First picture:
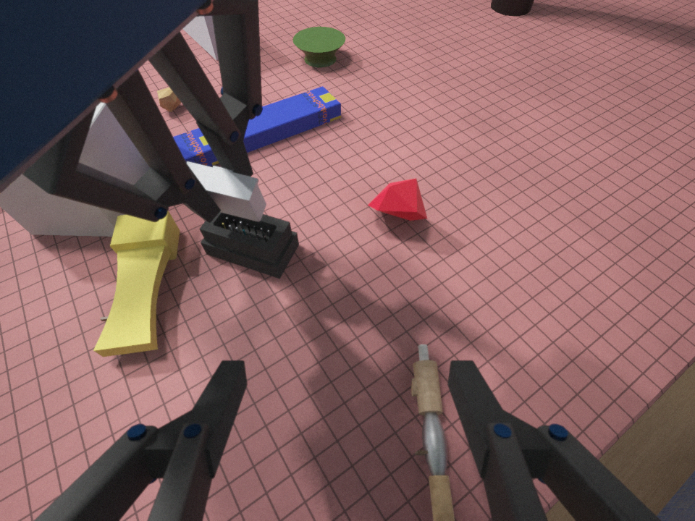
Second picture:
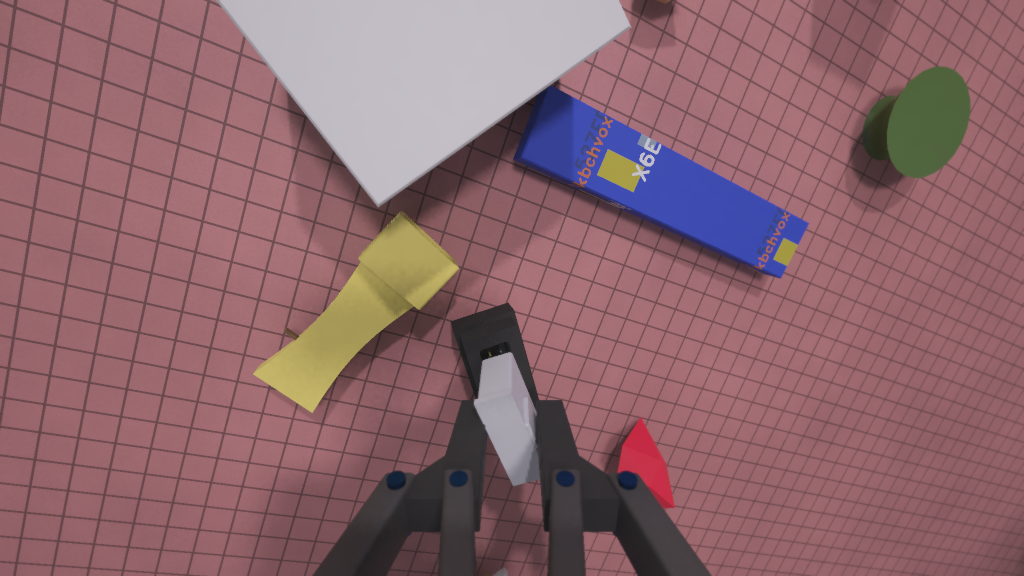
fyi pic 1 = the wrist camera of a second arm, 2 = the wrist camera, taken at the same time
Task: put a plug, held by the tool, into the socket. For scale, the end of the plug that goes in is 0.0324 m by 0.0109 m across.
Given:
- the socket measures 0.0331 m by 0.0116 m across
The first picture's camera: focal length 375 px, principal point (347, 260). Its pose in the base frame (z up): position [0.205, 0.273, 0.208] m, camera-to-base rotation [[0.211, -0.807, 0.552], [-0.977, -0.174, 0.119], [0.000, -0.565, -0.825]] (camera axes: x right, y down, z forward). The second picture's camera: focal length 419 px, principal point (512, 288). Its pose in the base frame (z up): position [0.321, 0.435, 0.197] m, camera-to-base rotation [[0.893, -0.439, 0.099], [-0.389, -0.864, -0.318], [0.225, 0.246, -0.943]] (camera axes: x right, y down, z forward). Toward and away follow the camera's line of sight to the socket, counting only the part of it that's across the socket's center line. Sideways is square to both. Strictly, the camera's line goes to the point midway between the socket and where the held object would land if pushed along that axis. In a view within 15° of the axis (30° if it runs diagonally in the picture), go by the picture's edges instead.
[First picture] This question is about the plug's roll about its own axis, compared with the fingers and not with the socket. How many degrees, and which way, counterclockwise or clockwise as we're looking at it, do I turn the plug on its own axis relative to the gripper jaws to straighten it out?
19.4 degrees clockwise

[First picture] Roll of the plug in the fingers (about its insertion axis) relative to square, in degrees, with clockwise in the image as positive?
-19.4°
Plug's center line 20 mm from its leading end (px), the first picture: (220, 184)
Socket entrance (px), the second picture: (505, 383)
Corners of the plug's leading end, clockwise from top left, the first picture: (207, 188), (267, 203), (260, 222), (199, 207)
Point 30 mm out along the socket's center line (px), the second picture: (524, 427)
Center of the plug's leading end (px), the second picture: (512, 393)

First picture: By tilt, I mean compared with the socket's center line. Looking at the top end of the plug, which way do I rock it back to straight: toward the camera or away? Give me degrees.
Away from the camera, 14.1°

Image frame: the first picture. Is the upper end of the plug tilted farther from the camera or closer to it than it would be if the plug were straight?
closer
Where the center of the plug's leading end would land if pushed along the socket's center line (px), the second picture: (504, 375)
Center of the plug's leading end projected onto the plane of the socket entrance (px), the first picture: (239, 222)
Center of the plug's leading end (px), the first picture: (233, 205)
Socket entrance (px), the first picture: (244, 225)

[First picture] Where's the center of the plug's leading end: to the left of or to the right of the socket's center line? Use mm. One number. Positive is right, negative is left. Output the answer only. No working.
-2.0

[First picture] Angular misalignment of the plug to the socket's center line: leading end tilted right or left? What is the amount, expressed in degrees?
Right, 6.6 degrees

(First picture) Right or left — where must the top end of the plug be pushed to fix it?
It must be pushed to the right.
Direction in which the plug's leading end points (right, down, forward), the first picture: [0.01, 0.32, 0.95]
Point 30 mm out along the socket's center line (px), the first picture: (230, 184)

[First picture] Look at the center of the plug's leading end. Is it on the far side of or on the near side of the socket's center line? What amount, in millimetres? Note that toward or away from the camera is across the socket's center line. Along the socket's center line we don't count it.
Far side, 2.8 mm

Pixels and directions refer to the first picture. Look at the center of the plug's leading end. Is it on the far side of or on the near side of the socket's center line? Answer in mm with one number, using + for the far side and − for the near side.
2.8

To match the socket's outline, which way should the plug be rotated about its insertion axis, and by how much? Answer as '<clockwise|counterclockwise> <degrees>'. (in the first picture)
clockwise 5.3

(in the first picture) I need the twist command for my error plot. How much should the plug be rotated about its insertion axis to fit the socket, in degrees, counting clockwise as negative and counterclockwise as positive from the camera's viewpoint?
-5.3°
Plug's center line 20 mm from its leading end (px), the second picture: (512, 433)
